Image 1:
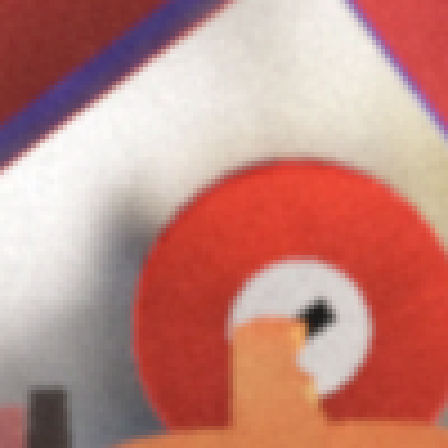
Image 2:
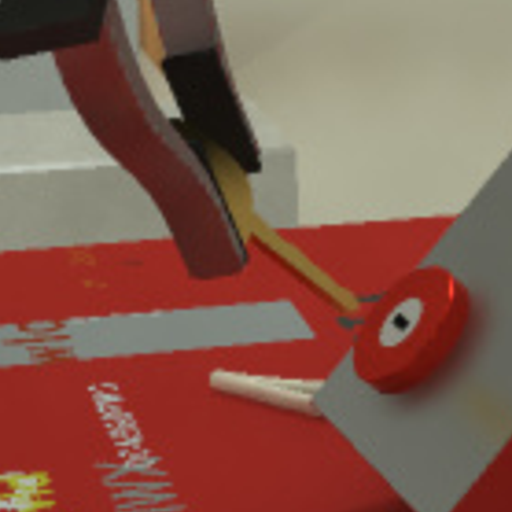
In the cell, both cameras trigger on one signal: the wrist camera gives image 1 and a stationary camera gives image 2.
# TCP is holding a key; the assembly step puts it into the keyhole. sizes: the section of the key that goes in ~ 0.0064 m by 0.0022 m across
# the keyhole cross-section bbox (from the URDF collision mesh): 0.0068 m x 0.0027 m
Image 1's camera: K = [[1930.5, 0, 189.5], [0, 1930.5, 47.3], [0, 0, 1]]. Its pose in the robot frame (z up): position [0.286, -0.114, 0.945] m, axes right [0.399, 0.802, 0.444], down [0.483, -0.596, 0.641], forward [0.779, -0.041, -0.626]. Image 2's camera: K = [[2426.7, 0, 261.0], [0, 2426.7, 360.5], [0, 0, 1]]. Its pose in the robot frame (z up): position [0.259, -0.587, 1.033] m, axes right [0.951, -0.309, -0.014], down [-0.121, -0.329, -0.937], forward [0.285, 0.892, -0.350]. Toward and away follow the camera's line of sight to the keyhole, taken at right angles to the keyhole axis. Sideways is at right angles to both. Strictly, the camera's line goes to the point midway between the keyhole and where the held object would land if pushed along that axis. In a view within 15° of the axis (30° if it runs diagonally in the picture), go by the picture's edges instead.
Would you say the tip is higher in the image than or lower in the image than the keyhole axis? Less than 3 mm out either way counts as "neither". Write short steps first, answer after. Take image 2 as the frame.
Tip at (355, 309), keyhole at (400, 322)
Gap along the axis ≈ 11.1 mm
Pushed straight in, it lands at (391, 337)
Its miss has a component of 17.9 px toward the bottom of the picture
Scale that way ≈ 4.66 px/mm
Offset = 17.9 / 4.66 = 3.8 mm
Answer: Lower
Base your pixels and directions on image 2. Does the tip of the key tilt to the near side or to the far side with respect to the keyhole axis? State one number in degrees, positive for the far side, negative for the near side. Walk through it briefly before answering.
If it were straight, the key would be seen about 62° from end-on
It's seen about 61° from end-on
Its rear end leans 62 - 61 = 1° to the near side, so its tip points to the far side
Answer: 1
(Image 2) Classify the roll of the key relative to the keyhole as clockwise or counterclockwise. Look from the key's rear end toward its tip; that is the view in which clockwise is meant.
Clockwise
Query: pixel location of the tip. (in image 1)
(270, 328)
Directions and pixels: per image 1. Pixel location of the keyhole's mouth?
(300, 329)
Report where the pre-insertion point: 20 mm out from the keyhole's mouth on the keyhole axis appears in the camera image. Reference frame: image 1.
(314, 383)
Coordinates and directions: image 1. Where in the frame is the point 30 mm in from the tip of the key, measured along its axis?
(280, 435)
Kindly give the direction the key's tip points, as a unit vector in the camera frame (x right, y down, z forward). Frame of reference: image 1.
[0.02, -0.10, 1.00]
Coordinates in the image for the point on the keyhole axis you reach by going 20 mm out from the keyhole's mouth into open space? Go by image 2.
(335, 271)
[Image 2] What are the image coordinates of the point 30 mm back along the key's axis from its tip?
(256, 230)
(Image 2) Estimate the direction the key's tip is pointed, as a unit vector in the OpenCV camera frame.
[0.70, 0.53, 0.47]
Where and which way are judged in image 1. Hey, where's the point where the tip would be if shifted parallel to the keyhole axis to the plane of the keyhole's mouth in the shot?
(265, 302)
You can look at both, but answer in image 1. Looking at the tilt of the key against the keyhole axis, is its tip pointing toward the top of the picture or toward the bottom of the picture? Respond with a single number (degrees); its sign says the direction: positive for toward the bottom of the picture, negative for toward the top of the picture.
-2
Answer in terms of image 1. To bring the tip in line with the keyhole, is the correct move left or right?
Right
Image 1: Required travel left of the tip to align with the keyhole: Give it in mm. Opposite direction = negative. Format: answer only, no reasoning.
-3.1
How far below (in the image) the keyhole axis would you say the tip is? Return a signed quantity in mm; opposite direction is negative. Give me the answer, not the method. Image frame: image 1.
-2.4
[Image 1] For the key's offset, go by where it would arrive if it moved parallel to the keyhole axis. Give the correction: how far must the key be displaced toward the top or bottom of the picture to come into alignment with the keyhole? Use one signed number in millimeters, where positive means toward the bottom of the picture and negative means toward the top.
+2.4 mm
